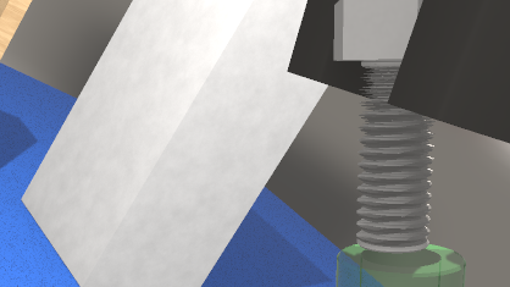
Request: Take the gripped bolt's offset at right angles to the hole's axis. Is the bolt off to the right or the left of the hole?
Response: It's off to the left.

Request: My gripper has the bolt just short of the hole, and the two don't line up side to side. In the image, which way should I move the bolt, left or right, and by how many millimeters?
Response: Right, 1.2 mm
